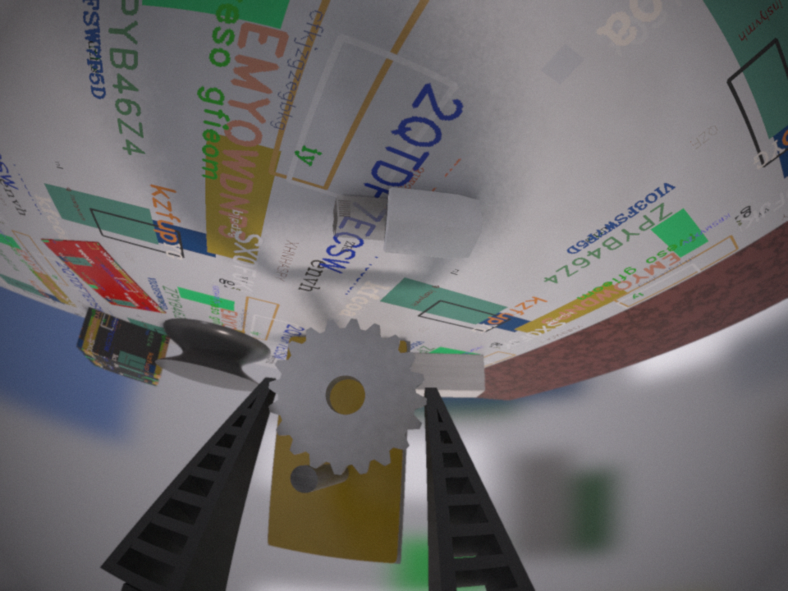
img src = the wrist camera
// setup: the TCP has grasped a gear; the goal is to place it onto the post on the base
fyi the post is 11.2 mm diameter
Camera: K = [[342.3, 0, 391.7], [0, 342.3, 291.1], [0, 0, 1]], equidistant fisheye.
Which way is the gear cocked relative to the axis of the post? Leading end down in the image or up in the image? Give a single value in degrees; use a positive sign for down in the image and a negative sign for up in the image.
-4.2
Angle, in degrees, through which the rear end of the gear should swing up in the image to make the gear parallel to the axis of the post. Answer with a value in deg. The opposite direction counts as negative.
4.2
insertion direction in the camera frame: [0.06, 0.46, 0.89]
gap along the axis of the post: 4 mm
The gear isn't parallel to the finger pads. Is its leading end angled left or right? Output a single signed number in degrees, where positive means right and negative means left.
0.0
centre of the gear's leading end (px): [348, 397]
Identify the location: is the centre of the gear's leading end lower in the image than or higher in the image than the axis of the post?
higher
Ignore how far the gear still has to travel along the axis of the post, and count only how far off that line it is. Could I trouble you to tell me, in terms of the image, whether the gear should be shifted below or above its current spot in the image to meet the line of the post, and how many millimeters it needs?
Below, 33 mm
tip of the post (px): [303, 479]
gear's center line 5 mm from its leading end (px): [346, 396]
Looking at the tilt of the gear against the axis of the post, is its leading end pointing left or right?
left
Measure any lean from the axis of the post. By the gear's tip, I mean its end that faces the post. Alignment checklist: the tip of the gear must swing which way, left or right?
right
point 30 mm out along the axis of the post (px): [274, 483]
